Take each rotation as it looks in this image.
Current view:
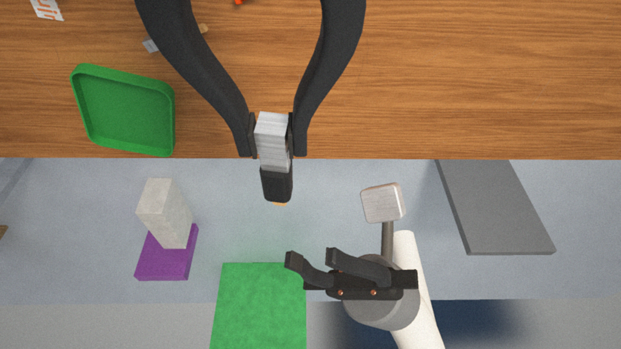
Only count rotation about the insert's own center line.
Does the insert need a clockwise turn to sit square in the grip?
No
